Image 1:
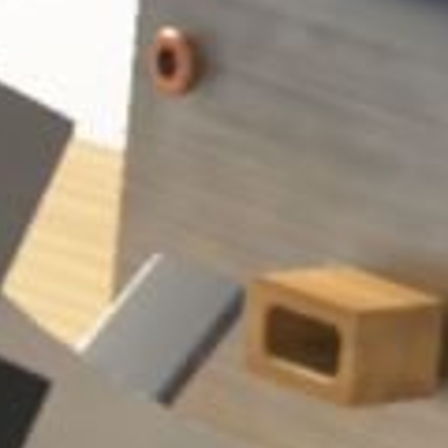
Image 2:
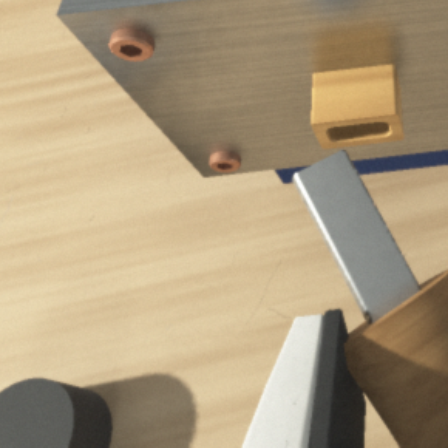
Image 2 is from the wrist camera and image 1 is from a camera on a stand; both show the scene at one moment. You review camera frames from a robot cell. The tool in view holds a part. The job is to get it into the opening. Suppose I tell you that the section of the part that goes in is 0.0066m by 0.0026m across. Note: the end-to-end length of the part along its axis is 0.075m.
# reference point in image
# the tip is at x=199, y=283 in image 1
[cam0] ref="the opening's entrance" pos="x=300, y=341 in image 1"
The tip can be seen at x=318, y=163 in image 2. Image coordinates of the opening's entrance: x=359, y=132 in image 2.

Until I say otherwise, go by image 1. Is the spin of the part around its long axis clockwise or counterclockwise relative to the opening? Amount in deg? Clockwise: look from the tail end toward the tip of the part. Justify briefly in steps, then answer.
Across its tip, its midline runs from x=153, y=265 to x=246, y=301
Matched to the opening, that would run from x=153, y=278 to x=245, y=288
So it's rolled about 18° clockwise
Answer: clockwise, 18°

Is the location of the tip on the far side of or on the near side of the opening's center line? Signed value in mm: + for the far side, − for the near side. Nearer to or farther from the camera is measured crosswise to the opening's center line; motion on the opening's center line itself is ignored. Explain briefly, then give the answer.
Image 1: tip at x=199, y=283, opening at x=300, y=341
Image 2: tip at x=318, y=163, opening at x=359, y=132
Let g be the gap along the axis, d the offset away from image 1's camera, and s the offset downward in image 1
s ≈ -4.5 mm
In image 1 it looks 5.9 mm out along the axis: 0.77 g + 0.64 d + 0.01 s = 5.9
In image 2 it looks -4.6 mm across the axis (right is positive): -0.89 d + 0.46 s = -4.6
Solving: g = 5.4 mm, d = 2.8 mm
Answer: 2.8

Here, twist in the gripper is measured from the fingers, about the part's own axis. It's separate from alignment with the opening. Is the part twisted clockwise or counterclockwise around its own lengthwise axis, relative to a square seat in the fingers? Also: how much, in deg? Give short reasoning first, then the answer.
Across its tip, its midline runs from x=153, y=265 to x=246, y=301
Square in the fingers, that would run from x=154, y=281 to x=245, y=285
So it's rolled about 23° clockwise
Answer: clockwise, 23°

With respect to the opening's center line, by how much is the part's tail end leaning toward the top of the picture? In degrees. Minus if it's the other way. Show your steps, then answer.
Tip at x=199, y=283
10 mm back along its center line: x=130, y=369
If it were straight, that would be at x=74, y=296
The difference has a component of 78.3 px toward the bottom of the picture
At about 15.98 px/mm, that's 78.3 / 15.98 = 4.9 mm
Its tail end leans asin(4.9 / 10) = 29° that way, so its tip points toward the top of the picture
Answer: -29

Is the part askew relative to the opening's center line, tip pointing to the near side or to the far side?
far side

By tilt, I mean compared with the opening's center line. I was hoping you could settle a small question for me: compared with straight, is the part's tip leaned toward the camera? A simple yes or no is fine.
No
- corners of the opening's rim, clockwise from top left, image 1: x=265, y=301, x=340, y=329, x=335, y=382, x=260, y=353
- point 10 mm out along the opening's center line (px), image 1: x=178, y=356
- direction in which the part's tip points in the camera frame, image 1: [0.30, -0.54, 0.78]
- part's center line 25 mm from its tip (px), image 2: x=428, y=369
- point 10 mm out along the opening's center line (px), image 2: x=360, y=209
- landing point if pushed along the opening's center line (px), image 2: x=319, y=122
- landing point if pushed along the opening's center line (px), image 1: x=263, y=276
